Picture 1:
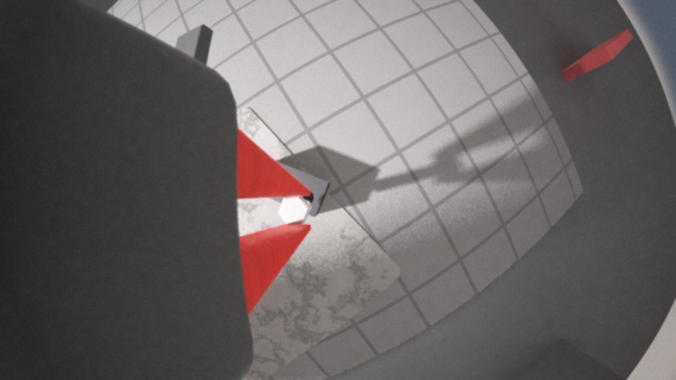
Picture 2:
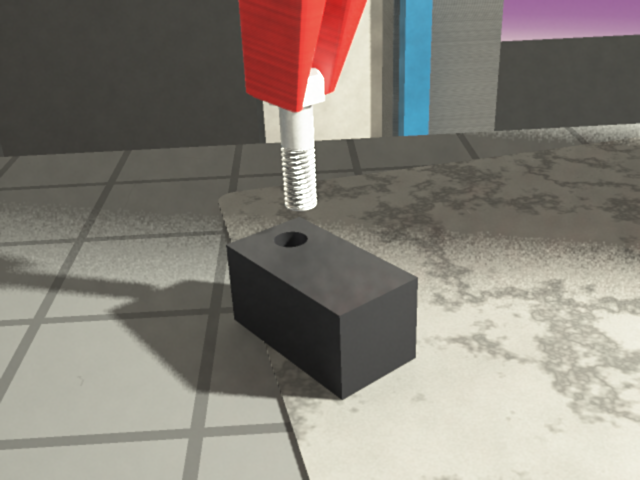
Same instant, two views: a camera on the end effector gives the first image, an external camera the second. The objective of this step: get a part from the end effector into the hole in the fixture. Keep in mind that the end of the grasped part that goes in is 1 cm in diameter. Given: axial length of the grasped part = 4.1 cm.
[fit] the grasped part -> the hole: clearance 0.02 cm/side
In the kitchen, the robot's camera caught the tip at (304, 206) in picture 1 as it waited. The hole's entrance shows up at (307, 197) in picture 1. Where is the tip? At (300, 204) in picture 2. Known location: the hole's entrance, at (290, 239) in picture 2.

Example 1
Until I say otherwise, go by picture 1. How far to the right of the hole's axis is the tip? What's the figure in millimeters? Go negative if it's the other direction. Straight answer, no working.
0

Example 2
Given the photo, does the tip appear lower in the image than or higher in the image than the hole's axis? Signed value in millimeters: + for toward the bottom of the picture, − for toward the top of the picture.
6

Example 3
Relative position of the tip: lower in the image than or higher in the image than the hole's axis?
lower
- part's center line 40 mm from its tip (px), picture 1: (293, 210)
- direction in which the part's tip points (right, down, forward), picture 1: [0.00, 0.01, 1.00]
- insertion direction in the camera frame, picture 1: [0.00, 0.01, 1.00]
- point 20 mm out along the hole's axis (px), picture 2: (286, 178)
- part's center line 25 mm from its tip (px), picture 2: (296, 126)
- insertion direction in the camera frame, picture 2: [0.04, 0.89, 0.46]
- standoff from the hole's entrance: 9 mm
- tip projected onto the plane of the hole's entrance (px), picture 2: (302, 230)
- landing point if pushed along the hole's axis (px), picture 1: (306, 205)

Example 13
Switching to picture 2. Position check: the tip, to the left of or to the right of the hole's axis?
right

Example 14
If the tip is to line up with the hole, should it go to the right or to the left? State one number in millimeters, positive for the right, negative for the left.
-4
